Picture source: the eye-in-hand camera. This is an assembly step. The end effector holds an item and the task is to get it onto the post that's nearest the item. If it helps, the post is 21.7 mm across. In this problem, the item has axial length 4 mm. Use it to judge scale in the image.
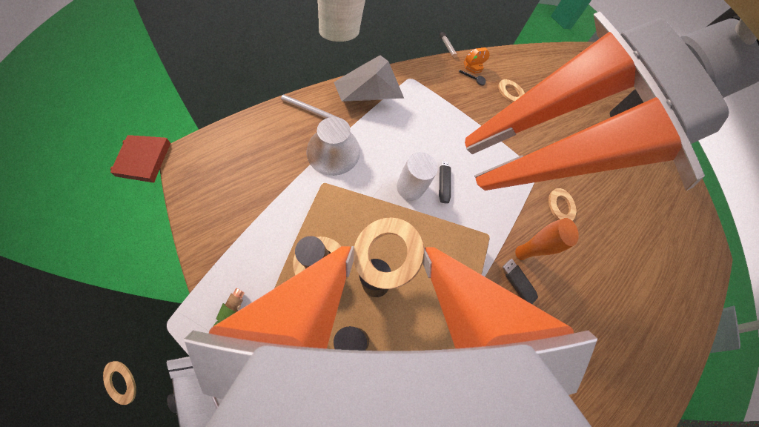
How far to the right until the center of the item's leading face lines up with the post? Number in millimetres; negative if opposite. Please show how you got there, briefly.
Leading end at (389, 253), post at (375, 274)
Gap along the axis ≈ 16.7 mm
Pushed straight on, it lands at (388, 260)
Its miss has a component of 13.1 px to the right
Scale that way ≈ 1.49 px/mm
Offset = 13.1 / 1.49 = 8.8 mm
So: -8.8
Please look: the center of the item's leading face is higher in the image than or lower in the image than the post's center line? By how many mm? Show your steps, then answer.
Leading end at (389, 253), post at (375, 274)
Gap along the axis ≈ 16.7 mm
Pushed straight on, it lands at (388, 260)
Its miss has a component of 13.9 px toward the top of the picture
Scale that way ≈ 1.45 px/mm
Offset = 13.9 / 1.45 = 9.6 mm
So: higher, 9.6 mm
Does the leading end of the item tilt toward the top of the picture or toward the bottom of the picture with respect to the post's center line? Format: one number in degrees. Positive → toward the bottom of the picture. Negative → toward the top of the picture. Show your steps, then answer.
Leading end at (389, 253)
10 mm back along its center line: (384, 249)
If it were straight, that would be at (389, 249)
The difference has a component of 0.6 px toward the bottom of the picture
At about 1.63 px/mm, that's 0.6 / 1.63 = 0.4 mm
Its rear end leans asin(0.4 / 10) = 2° that way, so its leading end points toward the top of the picture
So: -2
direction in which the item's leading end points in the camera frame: [0.28, 0.35, 0.89]
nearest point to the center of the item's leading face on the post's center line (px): (374, 268)
